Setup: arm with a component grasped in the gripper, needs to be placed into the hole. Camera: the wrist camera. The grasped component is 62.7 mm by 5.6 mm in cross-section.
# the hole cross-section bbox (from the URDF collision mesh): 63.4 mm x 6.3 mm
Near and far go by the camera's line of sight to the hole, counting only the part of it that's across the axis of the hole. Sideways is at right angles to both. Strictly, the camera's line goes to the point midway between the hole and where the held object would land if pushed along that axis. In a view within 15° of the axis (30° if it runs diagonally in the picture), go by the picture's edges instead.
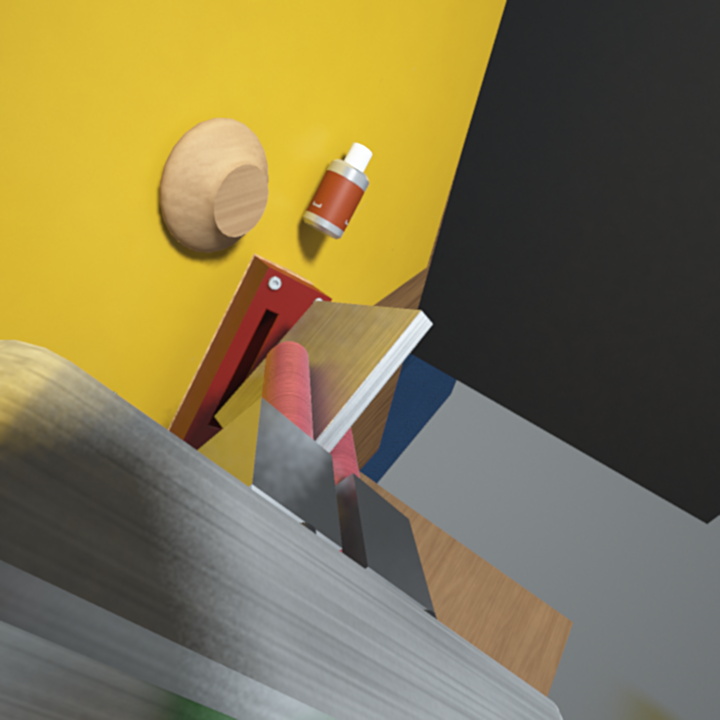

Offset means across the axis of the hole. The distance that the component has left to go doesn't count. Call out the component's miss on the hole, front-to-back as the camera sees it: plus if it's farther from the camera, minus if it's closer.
-12.2 mm

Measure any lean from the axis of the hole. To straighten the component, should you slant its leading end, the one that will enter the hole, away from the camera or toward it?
toward

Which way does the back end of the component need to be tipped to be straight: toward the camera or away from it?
The back end needs to be tipped away from the camera.

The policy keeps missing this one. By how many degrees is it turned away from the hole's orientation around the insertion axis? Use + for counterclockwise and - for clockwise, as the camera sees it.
-18.7°

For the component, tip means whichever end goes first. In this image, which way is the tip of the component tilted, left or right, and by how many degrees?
Left, 8.8 degrees

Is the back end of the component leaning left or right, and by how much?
Right, 8.8°

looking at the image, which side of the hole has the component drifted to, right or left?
right

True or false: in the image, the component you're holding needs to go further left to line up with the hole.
True

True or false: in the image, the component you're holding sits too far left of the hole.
False
